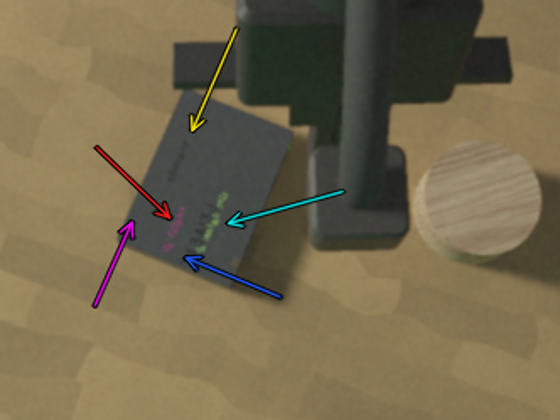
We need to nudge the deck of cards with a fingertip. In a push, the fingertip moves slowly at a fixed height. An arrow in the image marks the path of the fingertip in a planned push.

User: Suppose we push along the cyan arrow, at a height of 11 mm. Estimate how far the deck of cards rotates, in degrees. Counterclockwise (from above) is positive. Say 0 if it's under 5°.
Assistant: -16
